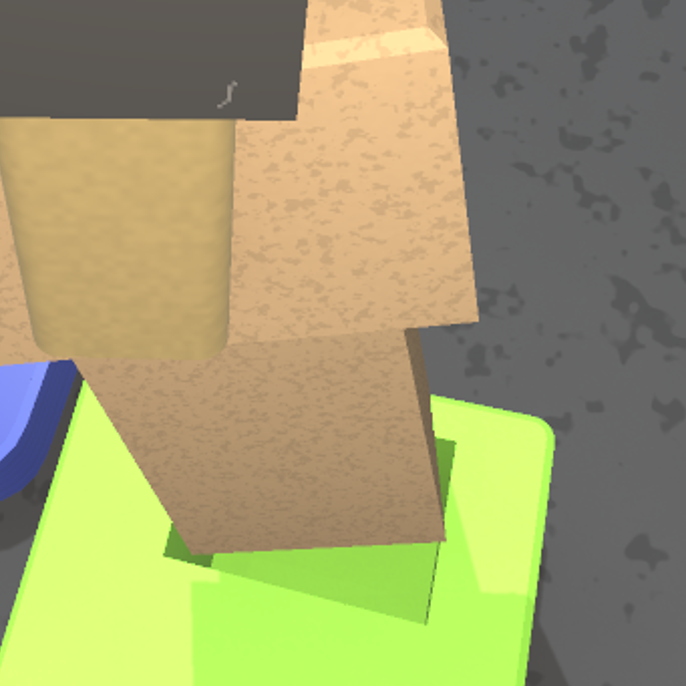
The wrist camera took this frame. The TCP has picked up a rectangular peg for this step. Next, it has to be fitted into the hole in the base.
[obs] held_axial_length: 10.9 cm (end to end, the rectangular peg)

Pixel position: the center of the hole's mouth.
(310, 498)
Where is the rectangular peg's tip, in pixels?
(312, 470)
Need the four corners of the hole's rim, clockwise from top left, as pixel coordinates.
(207, 386), (456, 441), (426, 625), (162, 556)
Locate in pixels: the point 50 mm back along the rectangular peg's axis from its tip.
(241, 276)
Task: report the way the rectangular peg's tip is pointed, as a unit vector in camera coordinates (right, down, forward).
[0.27, 0.62, 0.74]
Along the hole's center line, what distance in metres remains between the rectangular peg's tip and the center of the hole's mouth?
Unclear from nearly end-on: roughly 0.0050 to 0.0250 m. A look from the side would help.
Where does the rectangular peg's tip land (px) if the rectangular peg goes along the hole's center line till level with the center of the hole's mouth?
(316, 498)
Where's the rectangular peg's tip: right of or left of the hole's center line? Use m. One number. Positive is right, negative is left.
0.0010
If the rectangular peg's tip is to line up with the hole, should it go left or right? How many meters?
Left, 0.0010 m
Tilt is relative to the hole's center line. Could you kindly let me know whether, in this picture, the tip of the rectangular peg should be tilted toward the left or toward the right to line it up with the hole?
The tip should be tilted toward the left.
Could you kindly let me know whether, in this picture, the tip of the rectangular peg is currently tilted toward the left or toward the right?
The tip is tilted toward the right.
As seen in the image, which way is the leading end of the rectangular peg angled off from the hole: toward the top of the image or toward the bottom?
bottom
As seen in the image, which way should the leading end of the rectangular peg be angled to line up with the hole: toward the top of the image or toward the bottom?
top
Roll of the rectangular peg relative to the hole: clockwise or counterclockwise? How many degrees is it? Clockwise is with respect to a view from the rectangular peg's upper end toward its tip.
Counterclockwise, 15°
